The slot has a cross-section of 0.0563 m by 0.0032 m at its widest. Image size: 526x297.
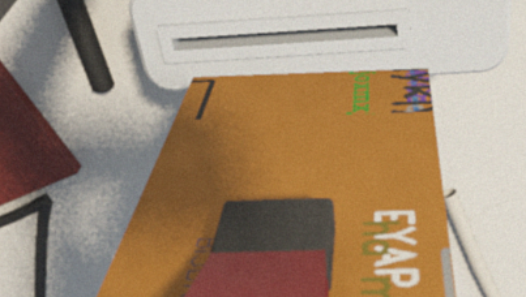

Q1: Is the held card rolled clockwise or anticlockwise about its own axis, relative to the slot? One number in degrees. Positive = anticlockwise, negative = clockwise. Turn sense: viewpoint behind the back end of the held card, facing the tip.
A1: -1

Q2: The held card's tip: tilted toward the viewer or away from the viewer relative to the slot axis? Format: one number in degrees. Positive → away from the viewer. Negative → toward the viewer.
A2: 0

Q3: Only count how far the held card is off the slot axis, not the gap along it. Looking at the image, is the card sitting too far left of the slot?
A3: No

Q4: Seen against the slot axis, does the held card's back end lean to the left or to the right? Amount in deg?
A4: 0°
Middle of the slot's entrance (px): (284, 37)
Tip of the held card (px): (310, 73)
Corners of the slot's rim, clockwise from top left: (171, 38), (397, 23), (398, 36), (174, 51)
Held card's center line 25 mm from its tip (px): (301, 125)
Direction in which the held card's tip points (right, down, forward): [0.02, -0.65, 0.76]
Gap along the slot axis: 0.0193 m
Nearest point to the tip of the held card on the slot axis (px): (276, 69)
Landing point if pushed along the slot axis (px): (315, 41)
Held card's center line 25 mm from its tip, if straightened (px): (301, 125)
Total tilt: 0°
